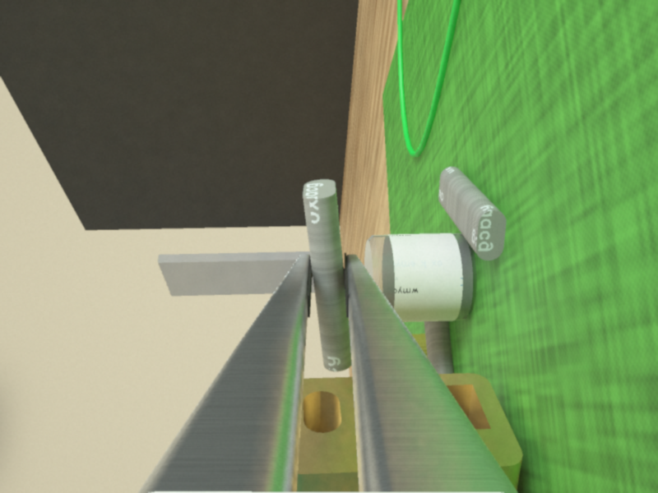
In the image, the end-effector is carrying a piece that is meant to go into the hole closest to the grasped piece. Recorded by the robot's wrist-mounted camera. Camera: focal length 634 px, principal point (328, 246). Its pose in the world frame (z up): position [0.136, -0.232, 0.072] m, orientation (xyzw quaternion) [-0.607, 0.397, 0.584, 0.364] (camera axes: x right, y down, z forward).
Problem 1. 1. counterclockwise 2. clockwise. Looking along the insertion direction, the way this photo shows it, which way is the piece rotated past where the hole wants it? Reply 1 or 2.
2
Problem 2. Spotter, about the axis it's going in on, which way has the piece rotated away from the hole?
Clockwise
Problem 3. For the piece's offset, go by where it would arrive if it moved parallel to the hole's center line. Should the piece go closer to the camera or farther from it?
Closer
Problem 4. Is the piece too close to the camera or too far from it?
Too far
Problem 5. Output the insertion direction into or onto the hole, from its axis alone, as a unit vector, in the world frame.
[-1.00, 0.00, 0.00]
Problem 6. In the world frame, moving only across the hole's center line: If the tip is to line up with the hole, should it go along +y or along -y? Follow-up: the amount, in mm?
11.3 mm -y
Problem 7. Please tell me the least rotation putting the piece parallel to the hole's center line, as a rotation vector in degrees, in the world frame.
[0, 6, -2]
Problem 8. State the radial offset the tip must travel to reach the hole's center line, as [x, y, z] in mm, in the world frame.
[0.0, -11.3, 5.8]
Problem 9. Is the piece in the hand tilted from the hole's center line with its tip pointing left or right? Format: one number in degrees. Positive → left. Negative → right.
-6
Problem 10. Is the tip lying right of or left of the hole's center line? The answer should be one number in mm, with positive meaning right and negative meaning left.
5.2
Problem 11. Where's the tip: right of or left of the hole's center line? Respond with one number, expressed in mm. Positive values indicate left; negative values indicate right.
-5.2
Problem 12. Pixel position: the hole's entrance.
(321, 411)
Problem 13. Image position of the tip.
(337, 356)
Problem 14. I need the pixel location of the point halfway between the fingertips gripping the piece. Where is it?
(328, 262)
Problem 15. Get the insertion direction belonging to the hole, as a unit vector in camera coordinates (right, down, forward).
[0.00, 0.91, 0.42]
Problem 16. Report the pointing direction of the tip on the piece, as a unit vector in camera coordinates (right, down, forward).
[0.10, 0.92, 0.39]
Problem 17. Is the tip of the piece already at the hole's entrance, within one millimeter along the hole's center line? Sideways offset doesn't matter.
No
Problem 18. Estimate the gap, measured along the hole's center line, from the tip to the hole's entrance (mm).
13.5
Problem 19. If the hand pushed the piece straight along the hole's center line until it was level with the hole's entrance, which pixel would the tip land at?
(337, 388)
